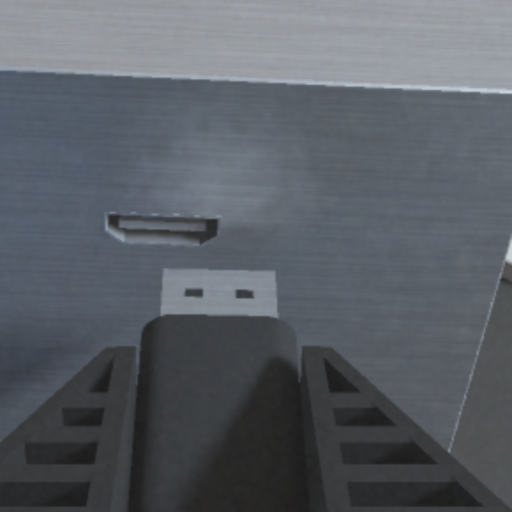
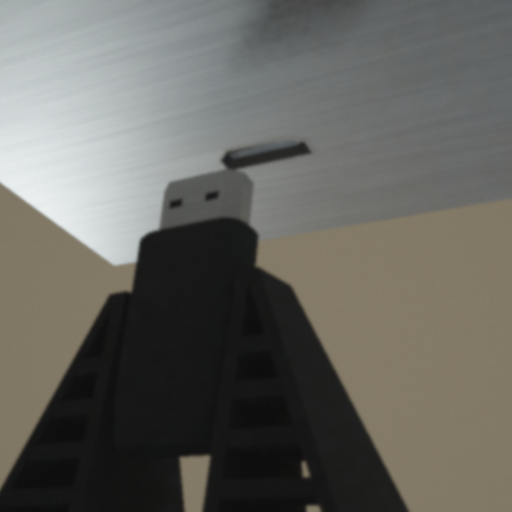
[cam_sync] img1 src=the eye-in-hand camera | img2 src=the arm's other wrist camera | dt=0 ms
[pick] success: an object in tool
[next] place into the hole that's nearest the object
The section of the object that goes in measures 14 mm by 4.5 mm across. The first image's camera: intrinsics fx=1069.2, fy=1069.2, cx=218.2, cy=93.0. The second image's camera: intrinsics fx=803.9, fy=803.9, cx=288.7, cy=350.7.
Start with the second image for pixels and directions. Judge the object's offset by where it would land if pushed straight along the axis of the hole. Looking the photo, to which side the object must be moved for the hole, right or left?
Right
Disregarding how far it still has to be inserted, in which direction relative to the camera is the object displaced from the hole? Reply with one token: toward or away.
away
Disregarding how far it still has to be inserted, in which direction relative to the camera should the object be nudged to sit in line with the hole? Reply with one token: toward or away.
toward
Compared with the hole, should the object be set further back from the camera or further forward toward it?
Further forward
